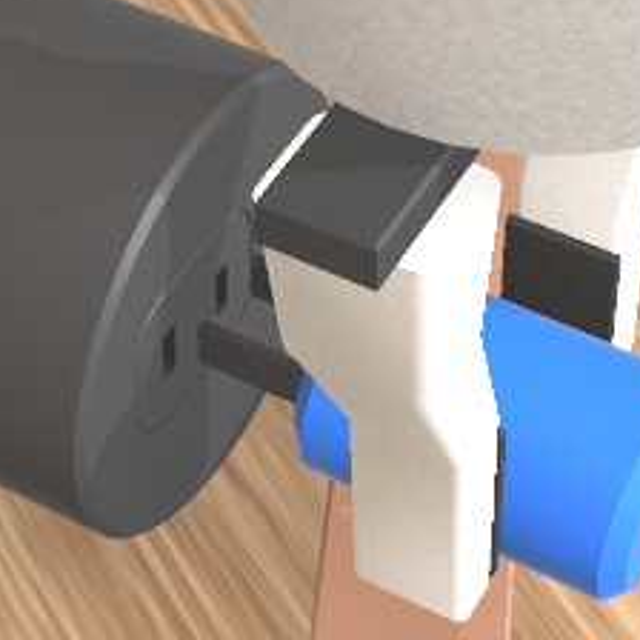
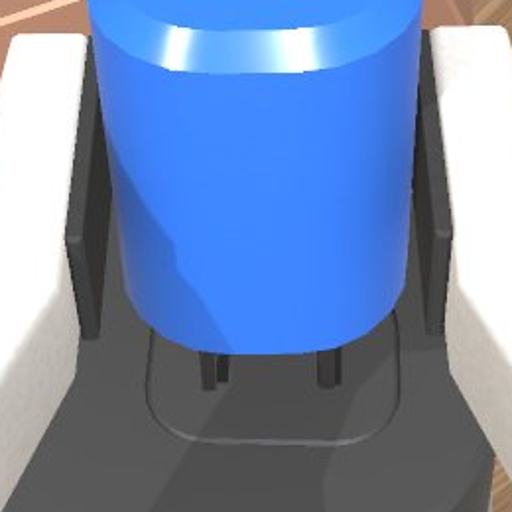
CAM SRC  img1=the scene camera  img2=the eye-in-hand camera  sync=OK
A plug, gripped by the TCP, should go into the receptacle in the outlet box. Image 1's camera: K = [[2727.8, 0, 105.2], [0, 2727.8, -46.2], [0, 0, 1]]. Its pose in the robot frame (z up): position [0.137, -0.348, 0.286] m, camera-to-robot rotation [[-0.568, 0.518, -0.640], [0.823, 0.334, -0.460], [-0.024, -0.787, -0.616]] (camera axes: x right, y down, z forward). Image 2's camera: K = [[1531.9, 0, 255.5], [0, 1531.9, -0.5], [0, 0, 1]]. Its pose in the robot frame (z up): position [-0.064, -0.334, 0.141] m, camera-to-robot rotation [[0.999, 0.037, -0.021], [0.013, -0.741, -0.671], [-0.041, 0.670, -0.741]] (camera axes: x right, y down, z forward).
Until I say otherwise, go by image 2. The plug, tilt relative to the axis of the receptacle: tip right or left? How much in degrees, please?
0°

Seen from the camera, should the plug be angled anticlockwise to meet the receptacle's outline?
No

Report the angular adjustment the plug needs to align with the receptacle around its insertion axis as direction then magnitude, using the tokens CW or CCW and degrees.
CW 2

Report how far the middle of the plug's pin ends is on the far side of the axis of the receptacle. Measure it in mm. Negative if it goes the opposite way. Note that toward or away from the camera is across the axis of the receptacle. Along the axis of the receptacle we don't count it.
-4.4

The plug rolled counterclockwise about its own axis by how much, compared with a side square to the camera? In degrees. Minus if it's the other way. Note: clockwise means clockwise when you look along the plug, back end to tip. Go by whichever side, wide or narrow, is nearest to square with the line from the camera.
-1
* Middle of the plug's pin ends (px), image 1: (226, 306)
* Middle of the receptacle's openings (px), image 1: (195, 320)
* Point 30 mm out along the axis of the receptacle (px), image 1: (409, 413)
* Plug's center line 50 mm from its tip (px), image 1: (600, 468)
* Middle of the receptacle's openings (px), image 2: (273, 355)
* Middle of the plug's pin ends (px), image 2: (268, 367)
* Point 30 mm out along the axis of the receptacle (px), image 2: (268, 179)
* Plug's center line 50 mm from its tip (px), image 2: (256, 32)
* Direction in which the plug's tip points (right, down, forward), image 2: [0.03, 0.75, 0.66]
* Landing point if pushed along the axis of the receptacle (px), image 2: (269, 389)
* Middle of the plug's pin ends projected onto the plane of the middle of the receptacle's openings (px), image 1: (197, 293)
